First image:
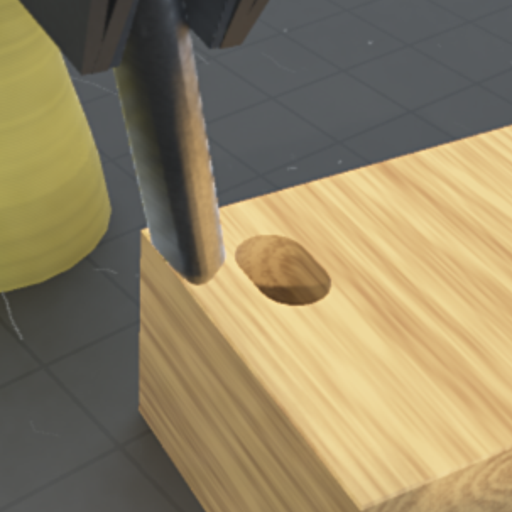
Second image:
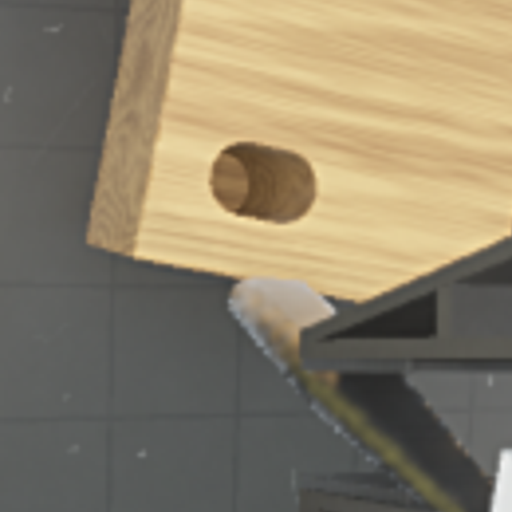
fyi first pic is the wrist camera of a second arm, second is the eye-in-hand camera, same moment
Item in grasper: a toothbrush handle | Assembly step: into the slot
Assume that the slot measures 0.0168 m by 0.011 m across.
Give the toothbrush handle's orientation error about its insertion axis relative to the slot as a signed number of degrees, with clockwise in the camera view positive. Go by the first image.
-9.6°

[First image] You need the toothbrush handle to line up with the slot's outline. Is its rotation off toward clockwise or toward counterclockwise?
It's off toward counterclockwise.

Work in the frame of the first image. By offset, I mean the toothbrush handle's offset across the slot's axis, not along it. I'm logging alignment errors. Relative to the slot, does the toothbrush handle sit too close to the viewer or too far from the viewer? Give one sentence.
It sits too close to the viewer.

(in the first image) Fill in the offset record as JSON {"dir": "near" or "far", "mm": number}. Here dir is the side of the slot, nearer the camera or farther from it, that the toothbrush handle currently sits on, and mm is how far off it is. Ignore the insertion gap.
{"dir": "near", "mm": 9.3}

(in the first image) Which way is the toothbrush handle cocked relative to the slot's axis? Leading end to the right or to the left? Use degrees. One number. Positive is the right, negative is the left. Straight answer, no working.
9.1

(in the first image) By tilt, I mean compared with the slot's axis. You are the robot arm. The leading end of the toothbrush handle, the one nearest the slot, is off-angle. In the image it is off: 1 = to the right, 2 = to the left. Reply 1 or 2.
1

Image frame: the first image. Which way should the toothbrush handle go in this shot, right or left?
It should go right.

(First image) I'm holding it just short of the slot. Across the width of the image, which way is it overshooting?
To the left.

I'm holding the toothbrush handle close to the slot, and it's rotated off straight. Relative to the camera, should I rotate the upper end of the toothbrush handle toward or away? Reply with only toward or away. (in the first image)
away

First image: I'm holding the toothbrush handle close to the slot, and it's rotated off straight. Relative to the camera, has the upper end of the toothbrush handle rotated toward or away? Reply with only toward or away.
toward

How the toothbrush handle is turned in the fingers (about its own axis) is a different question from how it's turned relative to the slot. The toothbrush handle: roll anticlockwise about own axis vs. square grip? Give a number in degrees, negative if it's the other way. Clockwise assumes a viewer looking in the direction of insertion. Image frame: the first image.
-0.2
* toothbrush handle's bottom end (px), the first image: [191, 267]
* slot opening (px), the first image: [282, 268]
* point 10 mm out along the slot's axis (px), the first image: [288, 213]
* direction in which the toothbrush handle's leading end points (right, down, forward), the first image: [0.13, 0.69, 0.71]
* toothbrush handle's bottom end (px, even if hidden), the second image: [263, 292]
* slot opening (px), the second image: [264, 183]
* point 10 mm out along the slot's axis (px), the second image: [285, 184]
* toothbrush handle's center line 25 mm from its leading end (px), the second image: [318, 348]
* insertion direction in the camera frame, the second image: [-0.28, -0.13, 0.95]
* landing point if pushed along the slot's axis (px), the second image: [250, 288]
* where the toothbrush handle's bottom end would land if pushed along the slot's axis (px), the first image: [189, 303]
